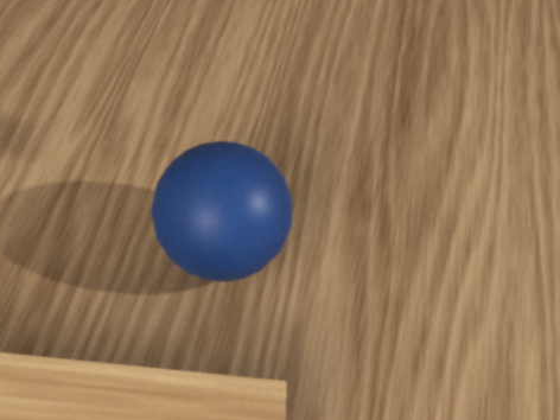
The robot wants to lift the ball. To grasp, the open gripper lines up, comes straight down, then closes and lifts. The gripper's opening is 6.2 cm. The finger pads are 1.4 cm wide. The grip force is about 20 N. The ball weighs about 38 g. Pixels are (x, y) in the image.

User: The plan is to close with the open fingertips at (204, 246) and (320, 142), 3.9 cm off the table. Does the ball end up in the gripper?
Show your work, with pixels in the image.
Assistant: Way in: clear.
The fingers overlap it by 0.9 cm from their tips.
They meet a corner or a slope.
That's too steep for friction to hold.
Answer: No
